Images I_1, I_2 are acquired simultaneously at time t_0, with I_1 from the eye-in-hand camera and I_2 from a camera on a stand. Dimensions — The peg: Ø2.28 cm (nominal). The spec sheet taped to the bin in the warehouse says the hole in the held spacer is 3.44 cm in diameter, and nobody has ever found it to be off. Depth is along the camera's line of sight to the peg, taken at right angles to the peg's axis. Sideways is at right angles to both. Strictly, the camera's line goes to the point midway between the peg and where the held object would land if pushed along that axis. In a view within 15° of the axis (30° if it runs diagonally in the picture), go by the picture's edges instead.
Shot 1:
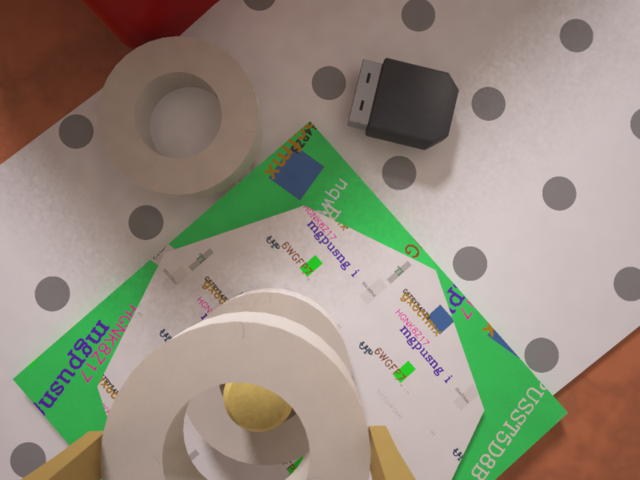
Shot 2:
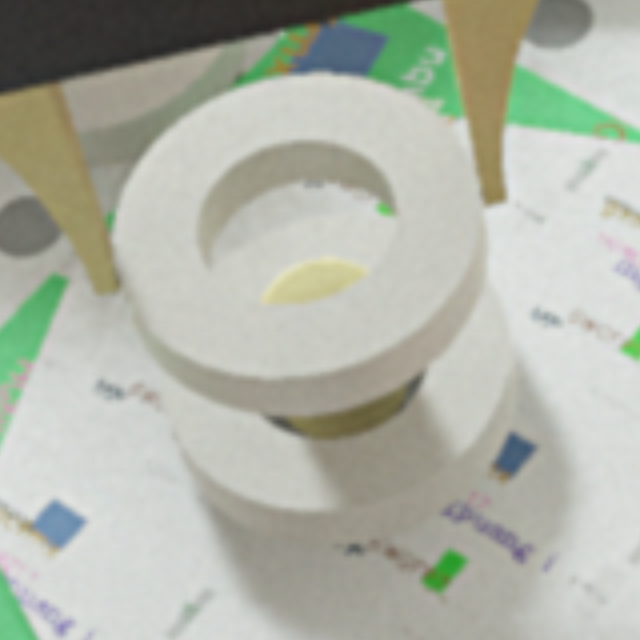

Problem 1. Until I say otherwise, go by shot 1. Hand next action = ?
It's lined up and straight, so push it straight on.
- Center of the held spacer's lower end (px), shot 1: (247, 428)
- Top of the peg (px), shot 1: (257, 399)
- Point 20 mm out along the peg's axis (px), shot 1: (242, 436)
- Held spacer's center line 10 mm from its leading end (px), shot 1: (238, 451)
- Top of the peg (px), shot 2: (320, 305)
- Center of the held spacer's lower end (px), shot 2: (307, 262)
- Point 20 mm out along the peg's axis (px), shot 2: (301, 238)
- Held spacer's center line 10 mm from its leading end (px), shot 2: (297, 227)
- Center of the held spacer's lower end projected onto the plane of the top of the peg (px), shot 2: (320, 310)
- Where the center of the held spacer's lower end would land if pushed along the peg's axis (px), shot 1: (257, 402)
